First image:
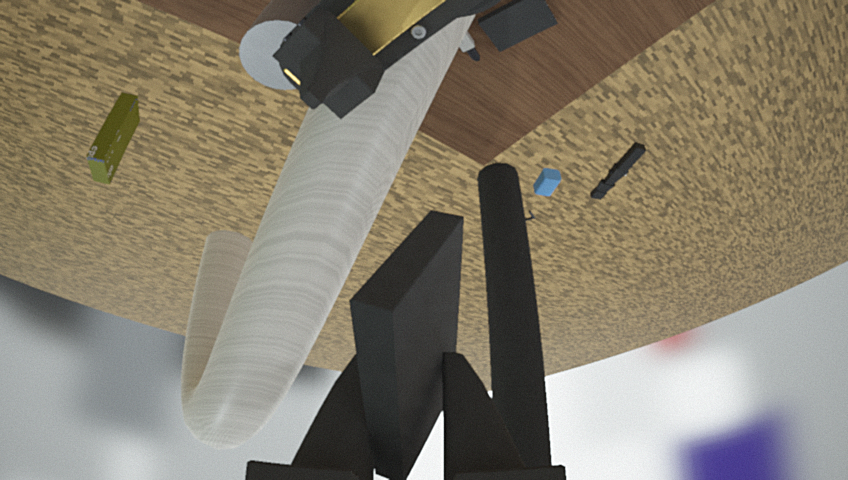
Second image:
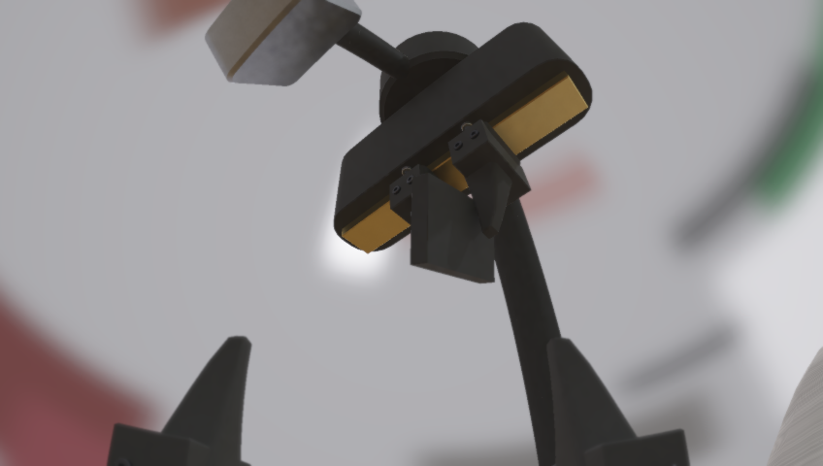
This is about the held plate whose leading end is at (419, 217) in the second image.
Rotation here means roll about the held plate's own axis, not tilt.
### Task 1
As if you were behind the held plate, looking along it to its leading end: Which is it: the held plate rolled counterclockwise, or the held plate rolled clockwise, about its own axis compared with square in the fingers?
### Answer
Counterclockwise
